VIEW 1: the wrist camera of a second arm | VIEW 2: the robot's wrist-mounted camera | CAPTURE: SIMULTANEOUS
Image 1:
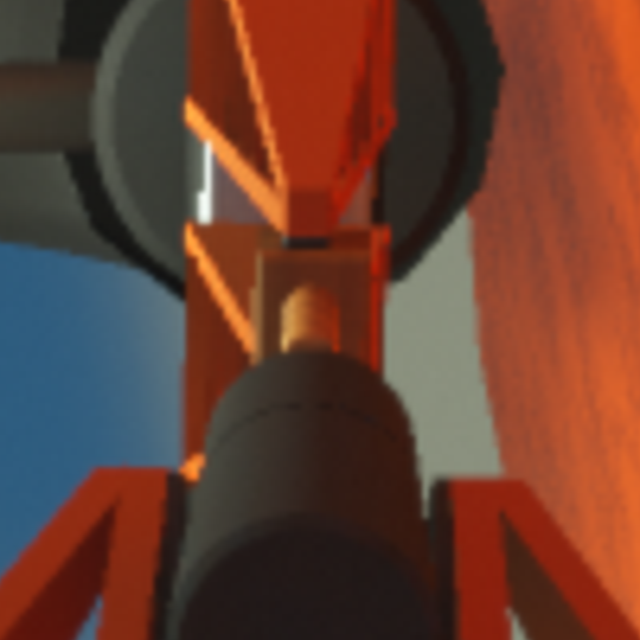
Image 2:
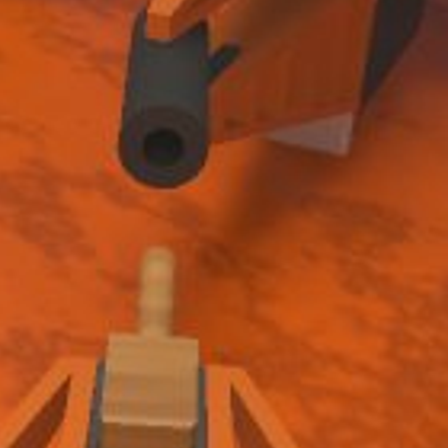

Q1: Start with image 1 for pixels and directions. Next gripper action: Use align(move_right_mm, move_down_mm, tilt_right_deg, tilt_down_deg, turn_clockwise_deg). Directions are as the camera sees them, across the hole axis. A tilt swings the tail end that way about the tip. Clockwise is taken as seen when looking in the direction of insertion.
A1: align(0.3, -0.4, 0, 0, 0)
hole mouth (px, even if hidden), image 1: [310, 452]
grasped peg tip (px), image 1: [309, 363]
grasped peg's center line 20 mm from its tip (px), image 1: [311, 319]
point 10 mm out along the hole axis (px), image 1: [311, 421]
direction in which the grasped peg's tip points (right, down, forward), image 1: [-0.03, 0.29, -0.96]
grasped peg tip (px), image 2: [158, 262]
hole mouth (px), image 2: [163, 148]
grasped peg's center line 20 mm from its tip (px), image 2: [152, 348]
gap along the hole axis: 33.8 mm
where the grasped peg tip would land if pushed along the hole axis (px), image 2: [165, 146]
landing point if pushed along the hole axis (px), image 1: [306, 458]
